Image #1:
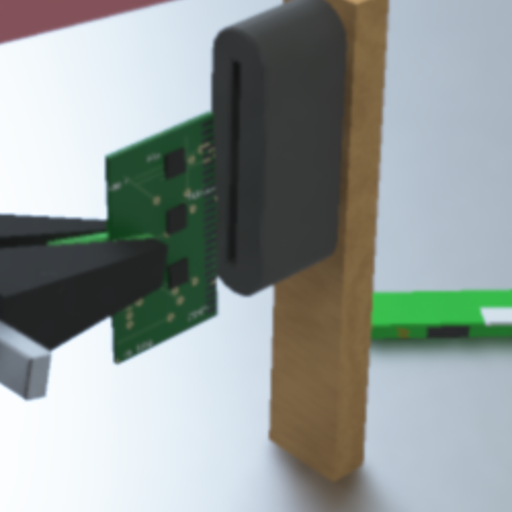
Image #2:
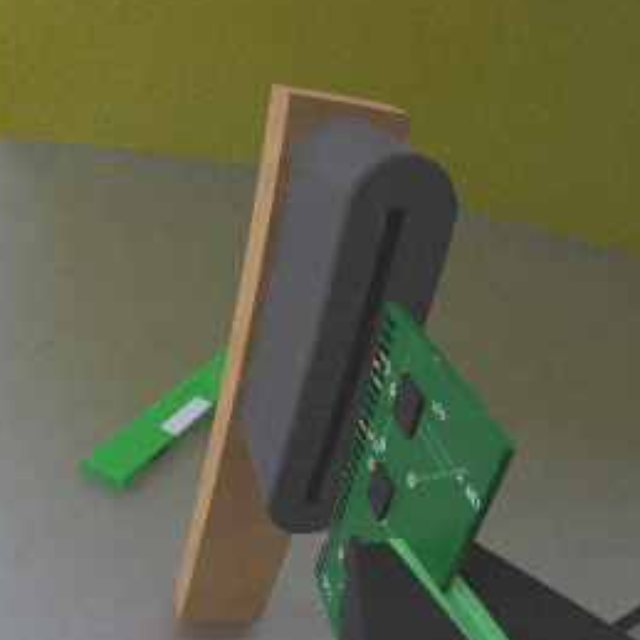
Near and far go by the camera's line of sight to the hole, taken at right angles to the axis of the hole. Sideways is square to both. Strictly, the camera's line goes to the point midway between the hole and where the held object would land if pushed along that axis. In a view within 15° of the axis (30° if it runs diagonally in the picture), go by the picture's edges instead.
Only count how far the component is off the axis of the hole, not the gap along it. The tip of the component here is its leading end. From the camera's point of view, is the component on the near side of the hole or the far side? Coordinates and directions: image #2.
The far side.
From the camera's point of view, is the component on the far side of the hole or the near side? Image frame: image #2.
The far side
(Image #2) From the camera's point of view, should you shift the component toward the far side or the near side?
The near side
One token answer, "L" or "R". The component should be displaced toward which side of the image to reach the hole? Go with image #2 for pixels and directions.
R
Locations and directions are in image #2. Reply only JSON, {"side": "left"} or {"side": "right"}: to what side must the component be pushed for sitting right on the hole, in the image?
{"side": "right"}
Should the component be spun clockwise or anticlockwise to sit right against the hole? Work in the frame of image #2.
clockwise
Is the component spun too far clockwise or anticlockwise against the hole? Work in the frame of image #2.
anticlockwise
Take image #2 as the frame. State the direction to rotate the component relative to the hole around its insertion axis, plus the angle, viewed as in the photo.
clockwise, 3.7°
